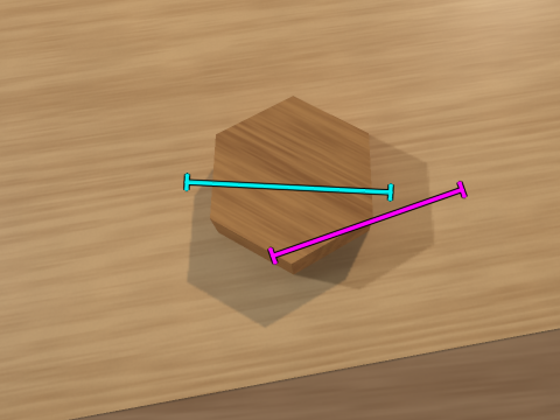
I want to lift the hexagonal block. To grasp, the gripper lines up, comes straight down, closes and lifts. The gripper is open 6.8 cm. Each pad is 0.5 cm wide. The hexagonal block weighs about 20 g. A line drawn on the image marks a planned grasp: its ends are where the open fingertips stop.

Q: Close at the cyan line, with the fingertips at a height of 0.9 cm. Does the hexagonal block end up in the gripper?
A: Yes
